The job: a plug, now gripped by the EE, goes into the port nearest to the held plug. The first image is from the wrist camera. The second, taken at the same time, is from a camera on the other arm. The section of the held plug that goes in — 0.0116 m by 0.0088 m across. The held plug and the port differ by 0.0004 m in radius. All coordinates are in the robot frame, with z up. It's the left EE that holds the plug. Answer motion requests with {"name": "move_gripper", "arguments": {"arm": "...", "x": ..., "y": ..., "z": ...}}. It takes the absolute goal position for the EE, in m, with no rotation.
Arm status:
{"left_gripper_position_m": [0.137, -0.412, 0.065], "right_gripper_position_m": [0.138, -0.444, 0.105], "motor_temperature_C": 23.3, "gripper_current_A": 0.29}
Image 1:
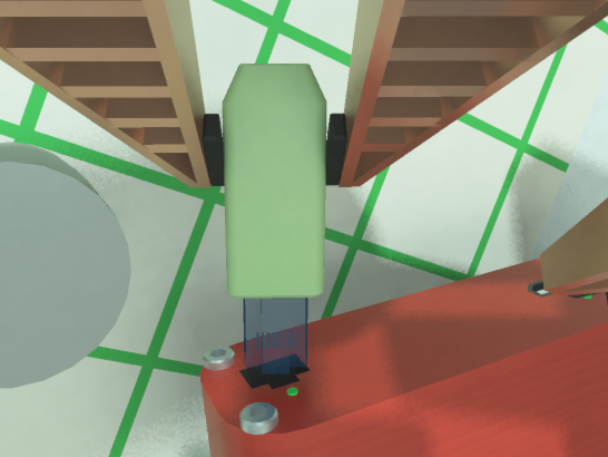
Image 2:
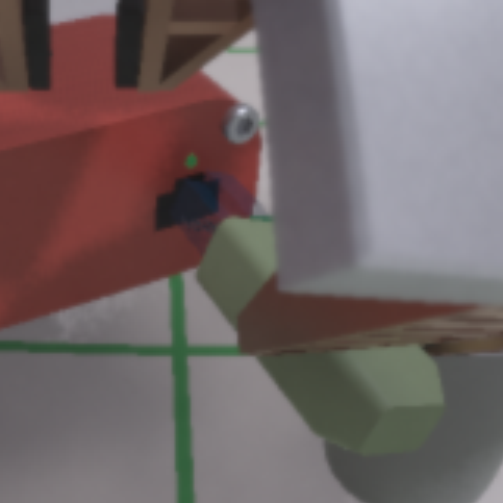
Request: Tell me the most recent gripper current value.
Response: 0.29 A
